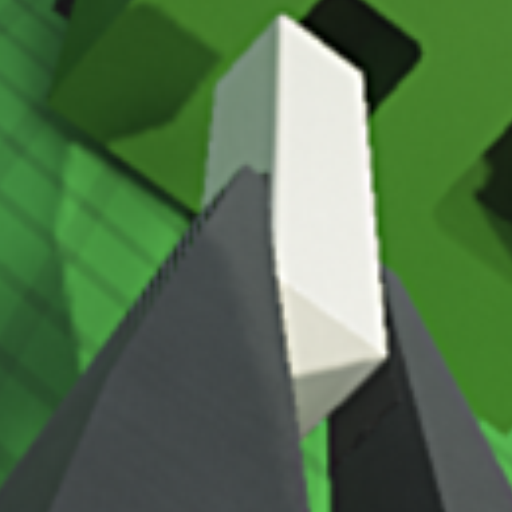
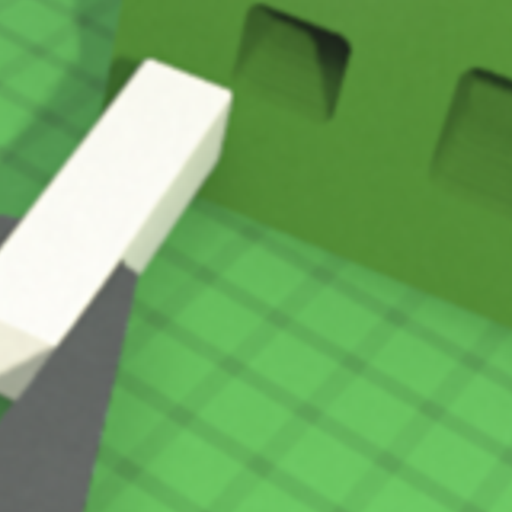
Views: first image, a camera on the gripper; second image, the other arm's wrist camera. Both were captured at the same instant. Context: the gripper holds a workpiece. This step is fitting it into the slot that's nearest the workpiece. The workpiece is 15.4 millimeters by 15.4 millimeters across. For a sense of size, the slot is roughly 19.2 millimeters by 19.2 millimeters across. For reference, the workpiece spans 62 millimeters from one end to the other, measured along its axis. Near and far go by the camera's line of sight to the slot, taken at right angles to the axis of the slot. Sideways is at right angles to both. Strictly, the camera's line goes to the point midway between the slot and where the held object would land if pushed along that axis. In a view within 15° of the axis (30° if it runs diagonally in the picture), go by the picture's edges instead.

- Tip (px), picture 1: (288,82)
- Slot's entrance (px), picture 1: (344,59)
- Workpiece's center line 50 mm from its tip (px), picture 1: (285,292)
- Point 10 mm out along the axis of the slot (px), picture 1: (348,86)
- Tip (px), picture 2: (182,110)
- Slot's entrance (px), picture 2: (290,64)
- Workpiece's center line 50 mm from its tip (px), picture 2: (42,303)
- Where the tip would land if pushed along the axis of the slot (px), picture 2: (230,48)
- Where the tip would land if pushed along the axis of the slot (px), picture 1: (283,25)
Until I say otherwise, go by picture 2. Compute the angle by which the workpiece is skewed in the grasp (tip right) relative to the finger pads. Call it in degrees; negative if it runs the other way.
0
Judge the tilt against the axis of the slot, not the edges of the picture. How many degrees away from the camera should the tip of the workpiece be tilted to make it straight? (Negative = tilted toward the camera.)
3°
